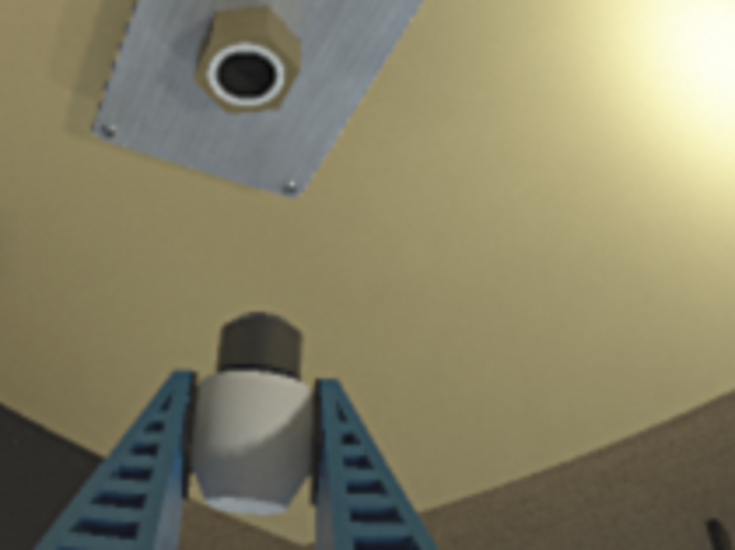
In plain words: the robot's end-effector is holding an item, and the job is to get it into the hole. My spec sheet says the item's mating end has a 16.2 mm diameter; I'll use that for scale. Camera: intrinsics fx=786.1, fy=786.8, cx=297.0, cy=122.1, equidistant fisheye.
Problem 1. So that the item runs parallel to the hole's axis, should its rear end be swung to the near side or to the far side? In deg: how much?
near side, 11°

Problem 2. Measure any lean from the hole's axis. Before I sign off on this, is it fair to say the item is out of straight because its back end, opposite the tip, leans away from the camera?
Yes

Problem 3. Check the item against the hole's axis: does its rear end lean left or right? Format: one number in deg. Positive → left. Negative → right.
3

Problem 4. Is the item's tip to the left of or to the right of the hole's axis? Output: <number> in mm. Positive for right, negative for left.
6.0

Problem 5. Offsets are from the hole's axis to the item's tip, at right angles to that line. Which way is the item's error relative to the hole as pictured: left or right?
Right

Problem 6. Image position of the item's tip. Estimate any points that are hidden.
(262, 324)

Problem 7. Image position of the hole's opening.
(246, 75)

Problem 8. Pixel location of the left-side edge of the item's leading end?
(233, 321)

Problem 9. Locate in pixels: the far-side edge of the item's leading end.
(262, 335)

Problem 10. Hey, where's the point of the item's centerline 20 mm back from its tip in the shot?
(253, 422)

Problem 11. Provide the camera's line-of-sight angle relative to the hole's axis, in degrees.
37°

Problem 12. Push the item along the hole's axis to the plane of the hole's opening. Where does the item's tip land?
(268, 78)

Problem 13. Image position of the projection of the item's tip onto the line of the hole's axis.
(231, 321)
